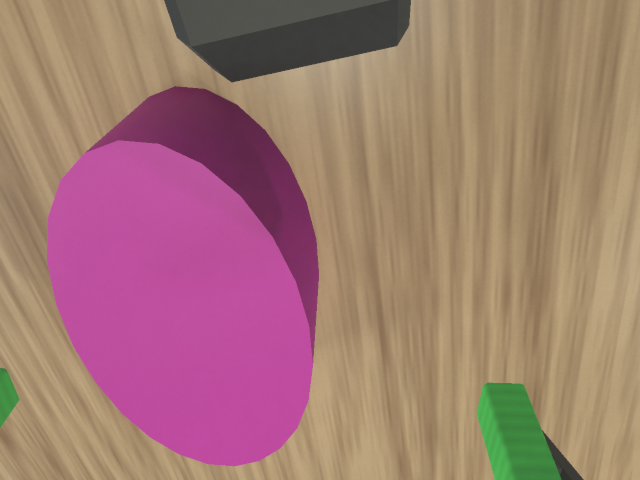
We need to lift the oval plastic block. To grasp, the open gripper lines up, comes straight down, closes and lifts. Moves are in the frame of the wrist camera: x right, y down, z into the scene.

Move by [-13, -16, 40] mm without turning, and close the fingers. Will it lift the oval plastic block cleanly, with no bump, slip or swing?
Yes

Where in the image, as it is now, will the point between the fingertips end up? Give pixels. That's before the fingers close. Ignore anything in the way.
[219, 297]

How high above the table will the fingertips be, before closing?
18 mm

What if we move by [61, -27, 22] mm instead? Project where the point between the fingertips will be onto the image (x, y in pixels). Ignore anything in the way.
[495, 262]

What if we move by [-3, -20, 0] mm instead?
[229, 299]

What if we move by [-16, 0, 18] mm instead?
[191, 370]

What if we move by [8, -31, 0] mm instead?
[279, 248]

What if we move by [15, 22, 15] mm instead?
[315, 464]

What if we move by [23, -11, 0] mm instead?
[348, 340]

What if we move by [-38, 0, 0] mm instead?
[66, 391]

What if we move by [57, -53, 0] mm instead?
[510, 142]
